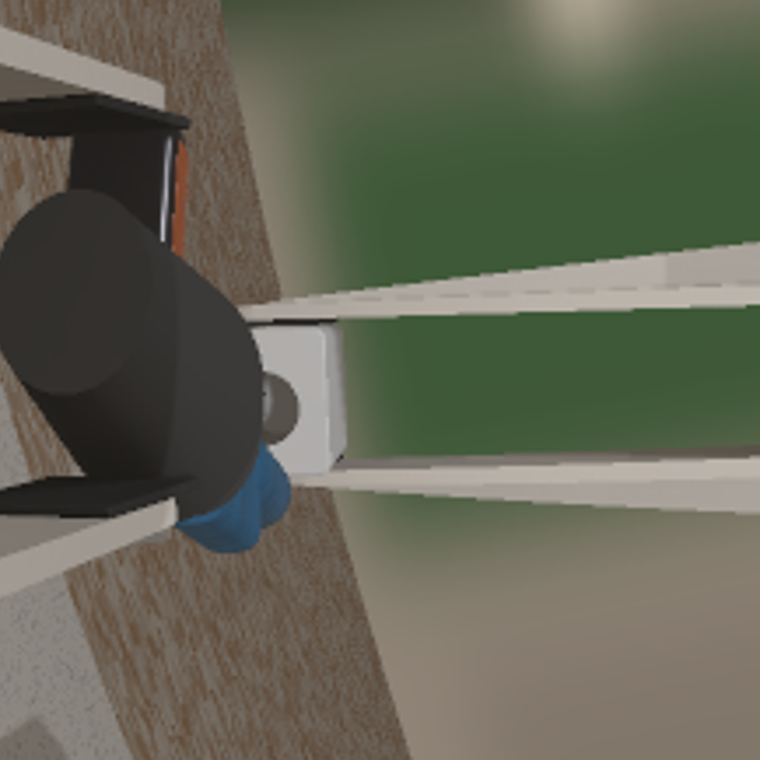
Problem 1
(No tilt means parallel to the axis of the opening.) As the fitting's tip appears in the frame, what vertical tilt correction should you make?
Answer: Tip tilted up
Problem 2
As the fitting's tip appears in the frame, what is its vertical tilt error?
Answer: Tip tilted down
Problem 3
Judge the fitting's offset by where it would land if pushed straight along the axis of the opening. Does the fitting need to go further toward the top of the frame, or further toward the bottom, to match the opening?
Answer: Further toward the top
